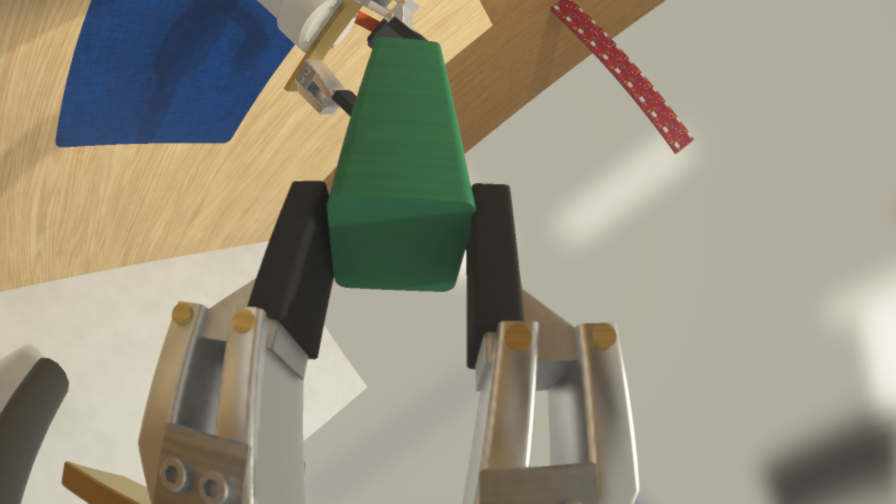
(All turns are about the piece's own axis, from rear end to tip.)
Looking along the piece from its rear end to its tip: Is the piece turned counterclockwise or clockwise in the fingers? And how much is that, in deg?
clockwise, 8°
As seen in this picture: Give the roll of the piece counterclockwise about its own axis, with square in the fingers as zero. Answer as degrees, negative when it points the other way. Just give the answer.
-8
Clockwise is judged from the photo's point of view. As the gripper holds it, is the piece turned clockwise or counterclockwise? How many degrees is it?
clockwise, 8°
